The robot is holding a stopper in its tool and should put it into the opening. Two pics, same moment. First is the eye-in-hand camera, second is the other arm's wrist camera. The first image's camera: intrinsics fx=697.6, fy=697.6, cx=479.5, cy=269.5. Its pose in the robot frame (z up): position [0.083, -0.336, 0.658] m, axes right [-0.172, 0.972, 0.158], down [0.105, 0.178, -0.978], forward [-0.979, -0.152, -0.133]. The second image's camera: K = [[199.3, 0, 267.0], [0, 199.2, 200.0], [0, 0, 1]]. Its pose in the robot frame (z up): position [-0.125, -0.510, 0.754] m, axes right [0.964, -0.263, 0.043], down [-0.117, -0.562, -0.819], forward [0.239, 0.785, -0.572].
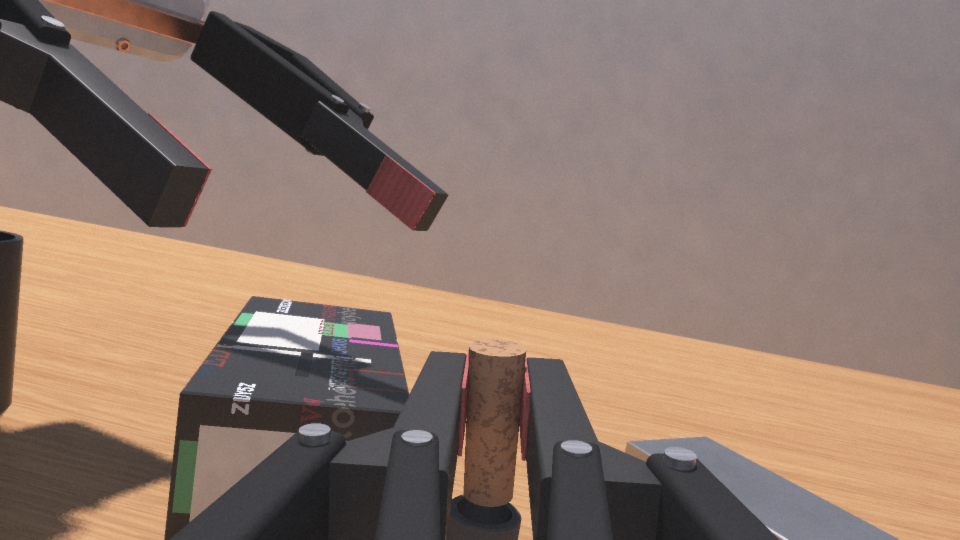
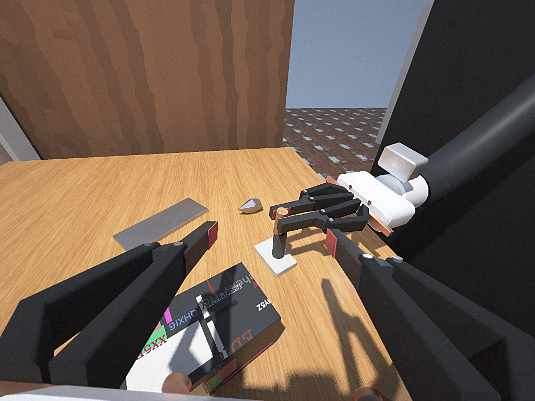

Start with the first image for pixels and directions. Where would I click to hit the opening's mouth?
[484, 510]
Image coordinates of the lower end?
[488, 494]
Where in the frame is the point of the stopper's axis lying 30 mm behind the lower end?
[496, 362]
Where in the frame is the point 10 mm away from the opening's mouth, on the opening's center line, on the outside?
[492, 466]
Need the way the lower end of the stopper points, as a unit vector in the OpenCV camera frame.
[-0.06, 0.98, 0.18]
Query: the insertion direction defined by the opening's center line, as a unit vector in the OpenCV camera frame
[-0.16, 0.98, 0.13]
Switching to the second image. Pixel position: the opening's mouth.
[280, 232]
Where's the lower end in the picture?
[277, 231]
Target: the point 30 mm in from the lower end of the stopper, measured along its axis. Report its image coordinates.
[281, 213]
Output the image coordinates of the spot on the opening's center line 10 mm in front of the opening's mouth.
[281, 226]
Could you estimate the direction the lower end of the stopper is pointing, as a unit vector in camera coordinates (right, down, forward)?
[-0.13, 0.77, 0.63]
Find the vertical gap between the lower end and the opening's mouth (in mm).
2 mm
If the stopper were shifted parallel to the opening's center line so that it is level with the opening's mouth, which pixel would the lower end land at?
[277, 233]
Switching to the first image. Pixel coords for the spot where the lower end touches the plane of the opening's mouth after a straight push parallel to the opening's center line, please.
[486, 502]
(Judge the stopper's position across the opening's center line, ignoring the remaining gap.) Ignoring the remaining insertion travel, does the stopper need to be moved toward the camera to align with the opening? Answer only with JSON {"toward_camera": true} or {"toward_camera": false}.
{"toward_camera": true}
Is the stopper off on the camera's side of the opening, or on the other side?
the other side
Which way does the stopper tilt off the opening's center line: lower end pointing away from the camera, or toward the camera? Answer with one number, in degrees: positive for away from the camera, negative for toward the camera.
3
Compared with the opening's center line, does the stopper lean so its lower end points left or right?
right
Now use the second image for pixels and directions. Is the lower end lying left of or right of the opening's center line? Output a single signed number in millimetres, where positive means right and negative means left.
-4
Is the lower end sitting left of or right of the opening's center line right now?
left
